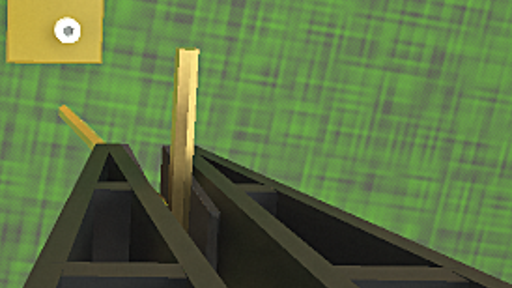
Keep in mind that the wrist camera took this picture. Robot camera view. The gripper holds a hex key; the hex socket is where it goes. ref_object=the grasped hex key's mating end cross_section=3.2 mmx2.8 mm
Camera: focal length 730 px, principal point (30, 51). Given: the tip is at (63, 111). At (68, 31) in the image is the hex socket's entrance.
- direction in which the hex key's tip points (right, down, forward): [-0.18, -0.14, 0.97]
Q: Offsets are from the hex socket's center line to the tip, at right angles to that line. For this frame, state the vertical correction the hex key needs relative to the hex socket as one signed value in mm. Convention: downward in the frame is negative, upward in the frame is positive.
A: +16.1 mm
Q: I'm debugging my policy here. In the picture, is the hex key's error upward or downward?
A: Downward
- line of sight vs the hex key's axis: 18°
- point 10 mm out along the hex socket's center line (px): (74, 36)
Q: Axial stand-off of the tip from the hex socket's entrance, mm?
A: Can't tell exactly from nearly end-on: about 9 to 30 mm. A side view would help.
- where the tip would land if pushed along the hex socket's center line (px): (50, 88)
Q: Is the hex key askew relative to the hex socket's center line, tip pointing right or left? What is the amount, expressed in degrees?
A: left, 5°
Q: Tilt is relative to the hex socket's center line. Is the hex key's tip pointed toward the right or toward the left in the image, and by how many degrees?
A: Toward the left, 5°
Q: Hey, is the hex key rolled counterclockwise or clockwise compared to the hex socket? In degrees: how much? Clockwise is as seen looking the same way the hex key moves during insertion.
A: Unclear from this view: somewhere between 6° clockwise and 32° counterclockwise. A closer look or another angle would help.
